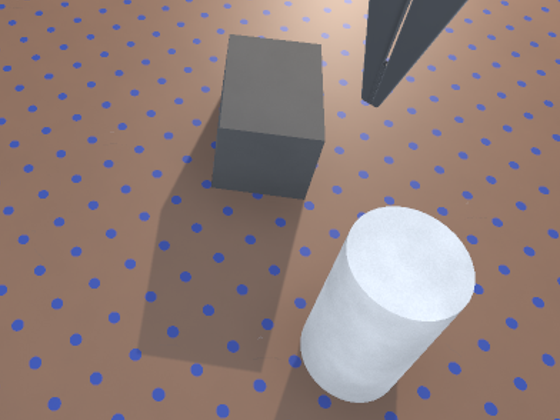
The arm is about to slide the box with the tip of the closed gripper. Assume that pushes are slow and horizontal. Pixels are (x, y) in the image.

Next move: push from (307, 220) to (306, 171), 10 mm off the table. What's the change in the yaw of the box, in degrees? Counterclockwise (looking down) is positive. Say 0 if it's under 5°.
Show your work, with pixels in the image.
In the image, it goes mostly up.
The center of mass is at (266, 115). Projected to the push's height, it's at (261, 135).
The push's line passes right of the center of mass.
Pushing up, right of the center of mass, turns it counterclockwise.
Answer: 16
